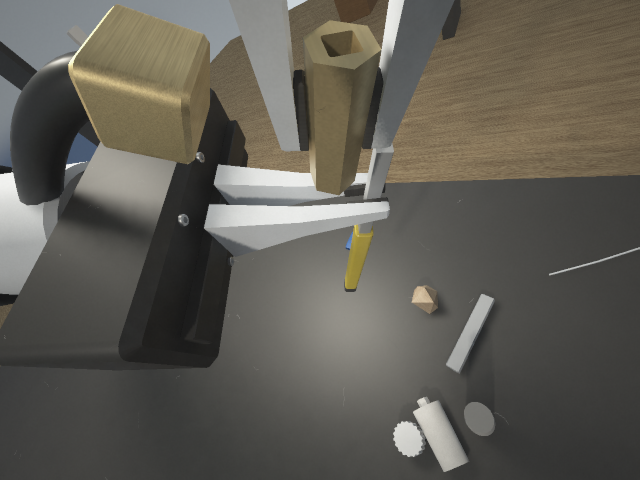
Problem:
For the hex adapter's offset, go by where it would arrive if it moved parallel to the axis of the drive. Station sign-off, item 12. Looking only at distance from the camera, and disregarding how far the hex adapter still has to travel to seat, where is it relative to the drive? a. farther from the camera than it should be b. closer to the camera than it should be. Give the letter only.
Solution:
b
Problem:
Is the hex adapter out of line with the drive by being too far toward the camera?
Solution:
Yes
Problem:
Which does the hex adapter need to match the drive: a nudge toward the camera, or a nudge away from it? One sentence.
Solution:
It needs a nudge away from the camera.
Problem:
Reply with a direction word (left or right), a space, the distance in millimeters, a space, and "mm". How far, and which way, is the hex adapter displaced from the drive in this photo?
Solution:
left 16 mm
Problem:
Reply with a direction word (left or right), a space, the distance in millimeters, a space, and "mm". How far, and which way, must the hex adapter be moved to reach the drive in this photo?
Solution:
right 16 mm
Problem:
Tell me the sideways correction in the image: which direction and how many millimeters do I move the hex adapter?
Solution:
Right, 16 mm
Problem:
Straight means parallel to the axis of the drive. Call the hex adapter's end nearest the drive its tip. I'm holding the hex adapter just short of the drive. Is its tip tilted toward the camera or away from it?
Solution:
Away from the camera.
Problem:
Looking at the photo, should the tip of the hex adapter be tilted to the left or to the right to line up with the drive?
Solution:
To the right.
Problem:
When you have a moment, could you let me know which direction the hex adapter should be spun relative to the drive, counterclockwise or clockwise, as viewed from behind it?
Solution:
Clockwise
